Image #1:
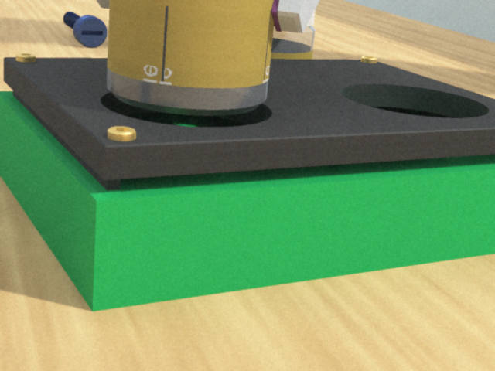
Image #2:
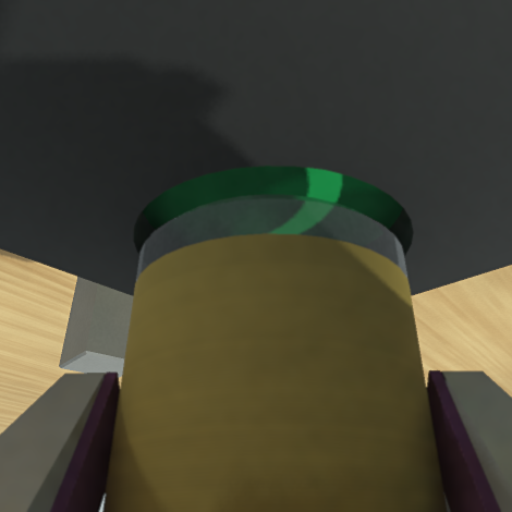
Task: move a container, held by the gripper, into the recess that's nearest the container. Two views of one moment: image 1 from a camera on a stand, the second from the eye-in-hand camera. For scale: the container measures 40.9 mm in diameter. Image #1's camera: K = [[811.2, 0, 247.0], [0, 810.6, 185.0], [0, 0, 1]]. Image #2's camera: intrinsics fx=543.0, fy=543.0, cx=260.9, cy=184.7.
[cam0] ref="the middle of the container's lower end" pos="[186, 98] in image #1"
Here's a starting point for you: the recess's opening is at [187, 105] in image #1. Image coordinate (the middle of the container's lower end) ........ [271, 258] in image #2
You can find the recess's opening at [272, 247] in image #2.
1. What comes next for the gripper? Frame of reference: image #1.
It's lined up and straight, so push it straight in.
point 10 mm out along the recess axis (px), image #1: [189, 66]
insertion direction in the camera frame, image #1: [-0.09, 0.95, 0.31]
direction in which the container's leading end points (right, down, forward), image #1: [-0.09, 0.95, 0.31]
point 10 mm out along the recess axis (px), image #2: [273, 306]
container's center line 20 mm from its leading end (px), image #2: [272, 388]
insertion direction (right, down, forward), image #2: [0.00, -0.82, 0.57]
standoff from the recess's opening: 1.8 mm
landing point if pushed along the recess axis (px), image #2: [271, 248]
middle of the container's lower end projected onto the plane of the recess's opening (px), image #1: [186, 104]
